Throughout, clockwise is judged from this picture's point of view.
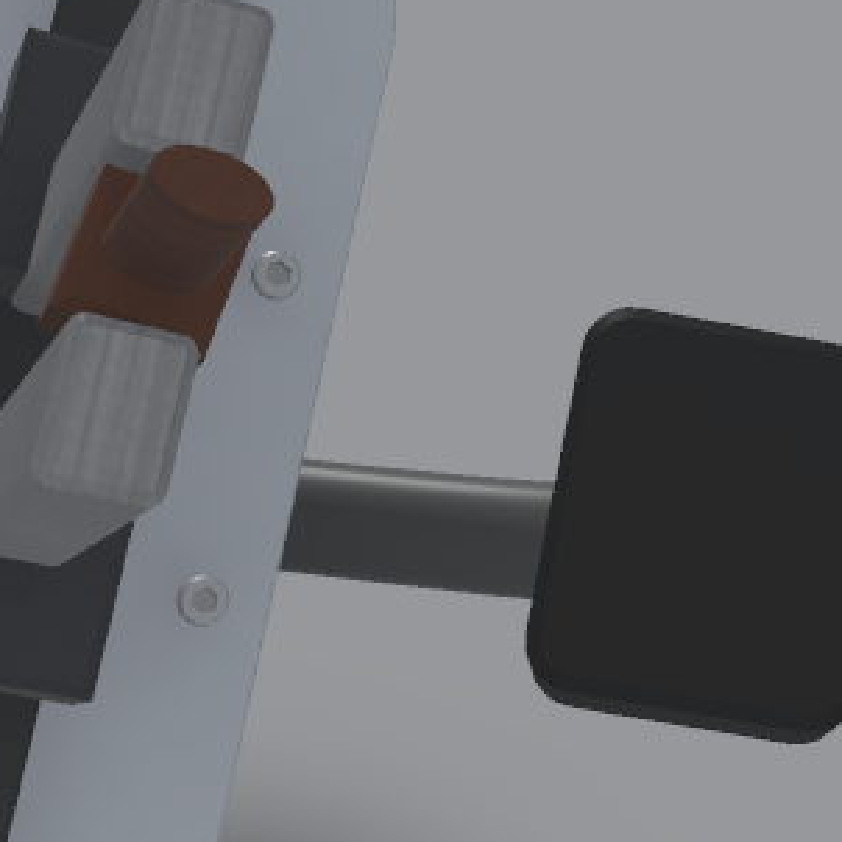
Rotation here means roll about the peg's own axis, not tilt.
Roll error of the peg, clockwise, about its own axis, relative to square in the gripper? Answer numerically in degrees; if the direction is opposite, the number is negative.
8
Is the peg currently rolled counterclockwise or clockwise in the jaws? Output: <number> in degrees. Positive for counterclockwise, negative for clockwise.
-8
